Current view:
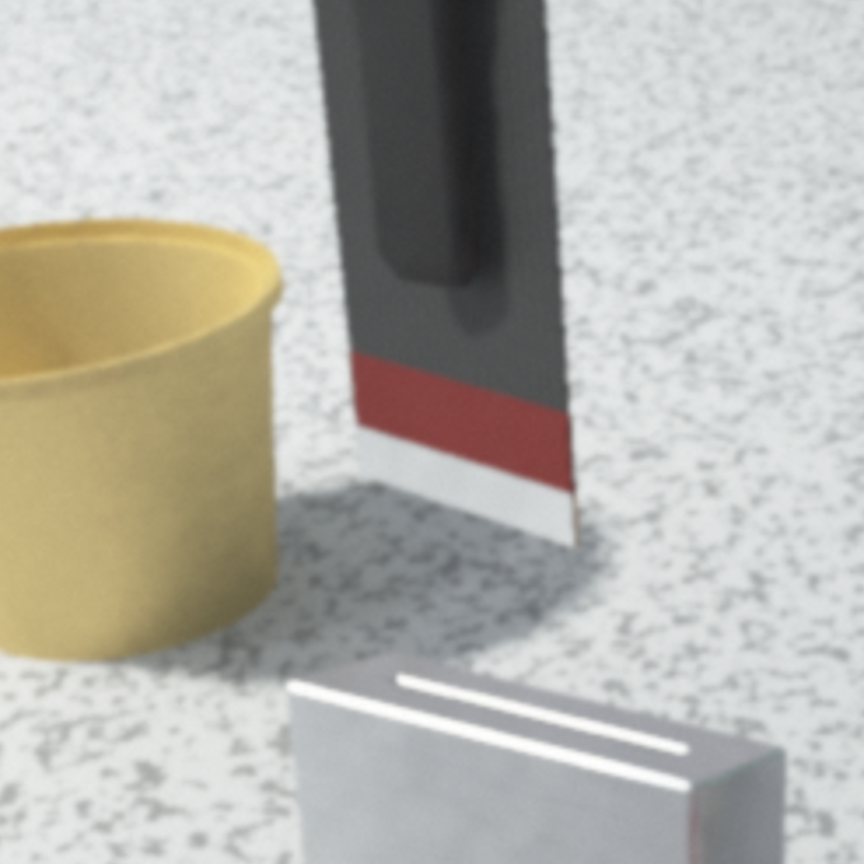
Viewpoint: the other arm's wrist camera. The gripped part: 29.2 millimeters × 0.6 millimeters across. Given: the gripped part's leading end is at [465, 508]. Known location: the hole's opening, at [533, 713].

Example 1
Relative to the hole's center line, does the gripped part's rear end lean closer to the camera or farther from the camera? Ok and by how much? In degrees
Closer, 1°
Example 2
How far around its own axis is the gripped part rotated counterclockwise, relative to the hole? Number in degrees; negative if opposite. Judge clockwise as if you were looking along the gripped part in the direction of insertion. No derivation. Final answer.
-15
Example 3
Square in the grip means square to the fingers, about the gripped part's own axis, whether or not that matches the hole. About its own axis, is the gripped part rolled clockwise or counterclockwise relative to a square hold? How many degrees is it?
Clockwise, 15°
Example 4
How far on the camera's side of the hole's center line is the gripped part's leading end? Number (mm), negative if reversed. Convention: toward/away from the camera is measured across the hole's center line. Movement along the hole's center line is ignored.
-5
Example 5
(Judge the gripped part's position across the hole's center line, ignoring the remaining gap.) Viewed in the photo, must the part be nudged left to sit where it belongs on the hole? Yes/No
No
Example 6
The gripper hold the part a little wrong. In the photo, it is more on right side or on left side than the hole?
Left side
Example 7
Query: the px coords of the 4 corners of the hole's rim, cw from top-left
[391, 681], [400, 678], [682, 748], [674, 751]
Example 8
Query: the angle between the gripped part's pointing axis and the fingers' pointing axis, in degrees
0°
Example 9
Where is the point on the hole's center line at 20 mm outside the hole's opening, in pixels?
[522, 466]
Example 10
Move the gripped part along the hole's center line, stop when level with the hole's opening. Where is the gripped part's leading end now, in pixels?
[476, 697]
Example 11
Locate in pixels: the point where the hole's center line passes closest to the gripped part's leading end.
[524, 523]
